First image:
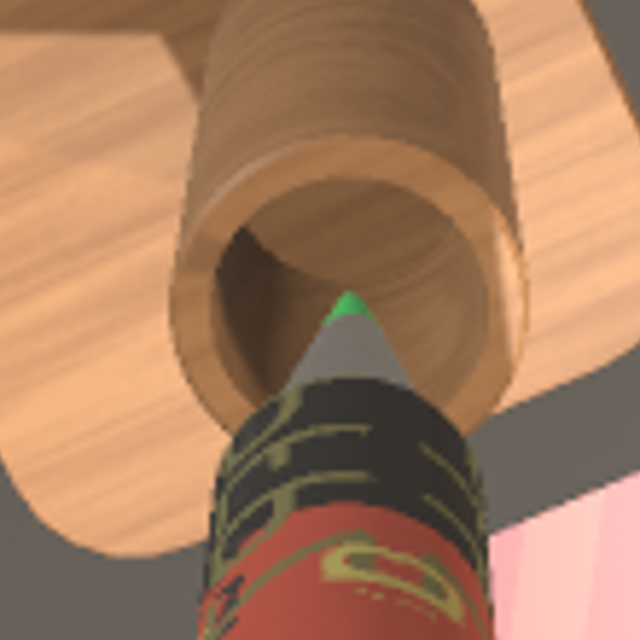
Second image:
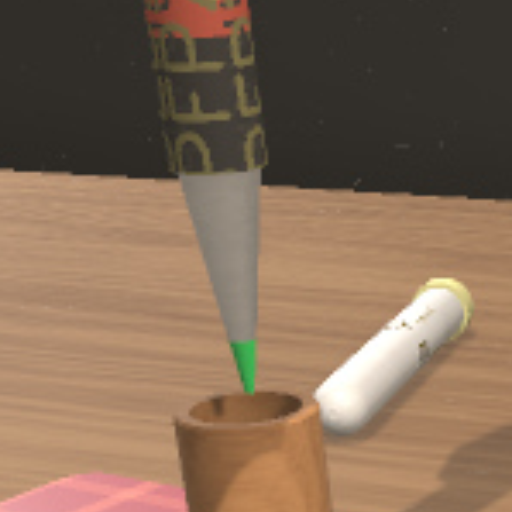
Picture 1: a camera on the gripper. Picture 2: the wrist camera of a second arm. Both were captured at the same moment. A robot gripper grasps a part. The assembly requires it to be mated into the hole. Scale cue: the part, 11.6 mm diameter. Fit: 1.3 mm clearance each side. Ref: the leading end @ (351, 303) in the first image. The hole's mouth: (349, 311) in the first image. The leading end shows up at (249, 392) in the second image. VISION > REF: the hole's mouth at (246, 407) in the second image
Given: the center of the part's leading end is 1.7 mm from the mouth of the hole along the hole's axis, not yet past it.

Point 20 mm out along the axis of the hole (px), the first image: (348, 449)
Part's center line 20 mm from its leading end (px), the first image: (349, 442)
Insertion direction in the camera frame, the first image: [0.00, -0.28, 0.96]
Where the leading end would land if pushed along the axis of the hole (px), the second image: (251, 405)
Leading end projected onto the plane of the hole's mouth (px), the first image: (351, 293)

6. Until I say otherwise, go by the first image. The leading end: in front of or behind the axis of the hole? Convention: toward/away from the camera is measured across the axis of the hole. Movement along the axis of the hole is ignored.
In front

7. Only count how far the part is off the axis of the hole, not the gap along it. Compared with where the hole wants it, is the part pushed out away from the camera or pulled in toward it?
Pulled in
